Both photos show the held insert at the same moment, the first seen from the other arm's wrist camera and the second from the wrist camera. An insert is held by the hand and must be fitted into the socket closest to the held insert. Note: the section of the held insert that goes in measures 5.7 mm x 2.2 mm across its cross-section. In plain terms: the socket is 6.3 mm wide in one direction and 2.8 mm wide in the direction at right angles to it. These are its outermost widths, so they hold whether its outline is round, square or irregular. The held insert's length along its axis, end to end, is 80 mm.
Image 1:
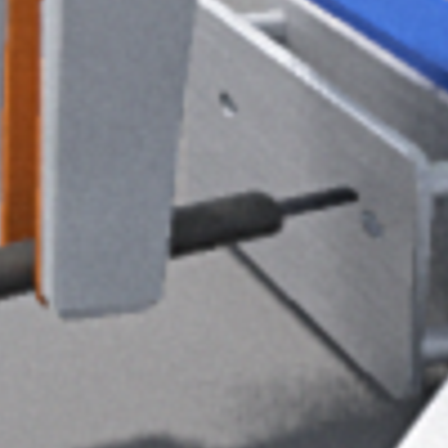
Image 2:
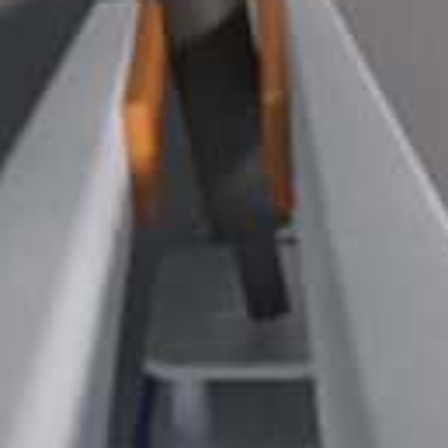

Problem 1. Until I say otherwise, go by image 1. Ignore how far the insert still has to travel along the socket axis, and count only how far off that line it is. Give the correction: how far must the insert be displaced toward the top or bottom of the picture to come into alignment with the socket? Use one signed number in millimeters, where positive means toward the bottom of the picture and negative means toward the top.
+4.2 mm
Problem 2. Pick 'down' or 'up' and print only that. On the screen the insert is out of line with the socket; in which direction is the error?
up
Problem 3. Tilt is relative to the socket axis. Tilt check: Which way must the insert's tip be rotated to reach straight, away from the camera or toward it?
The tip must be rotated 7° toward the camera.
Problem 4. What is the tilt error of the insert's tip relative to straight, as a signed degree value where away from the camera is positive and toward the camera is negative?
+7°
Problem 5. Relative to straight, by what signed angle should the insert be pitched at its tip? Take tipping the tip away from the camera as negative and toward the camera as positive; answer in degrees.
+7°
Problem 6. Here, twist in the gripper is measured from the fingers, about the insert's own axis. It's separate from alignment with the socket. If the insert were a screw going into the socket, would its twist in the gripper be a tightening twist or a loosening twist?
It would be a loosening twist of 11 degrees.
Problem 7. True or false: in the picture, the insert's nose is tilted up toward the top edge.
True
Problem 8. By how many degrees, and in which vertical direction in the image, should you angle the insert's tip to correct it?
3° down
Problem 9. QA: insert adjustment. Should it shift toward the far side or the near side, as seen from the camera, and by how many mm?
Near side, 3.8 mm
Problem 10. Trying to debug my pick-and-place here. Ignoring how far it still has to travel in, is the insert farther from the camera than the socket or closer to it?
Farther
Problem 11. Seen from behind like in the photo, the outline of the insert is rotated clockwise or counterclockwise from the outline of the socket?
counterclockwise
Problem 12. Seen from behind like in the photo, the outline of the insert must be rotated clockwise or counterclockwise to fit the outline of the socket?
clockwise
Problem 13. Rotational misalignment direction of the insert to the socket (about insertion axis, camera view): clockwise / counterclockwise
counterclockwise
